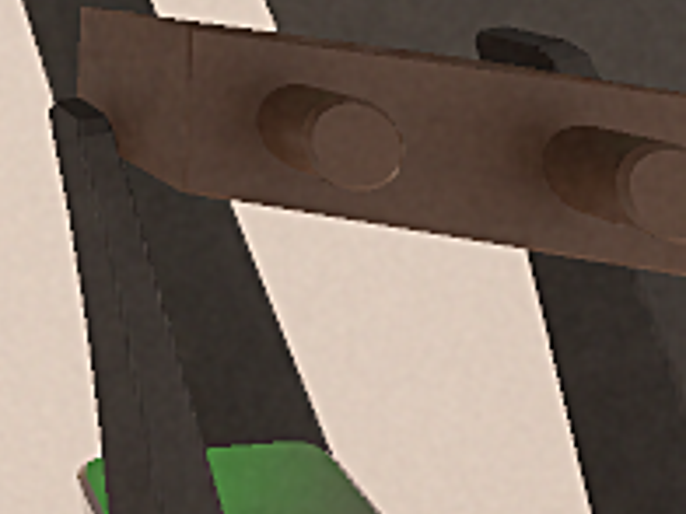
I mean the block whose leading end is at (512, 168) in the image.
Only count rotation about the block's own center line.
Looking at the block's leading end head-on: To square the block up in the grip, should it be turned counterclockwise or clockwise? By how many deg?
counterclockwise, 19°

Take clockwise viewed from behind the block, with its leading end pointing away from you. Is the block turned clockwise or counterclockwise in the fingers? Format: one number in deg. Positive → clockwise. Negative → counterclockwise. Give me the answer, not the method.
-19
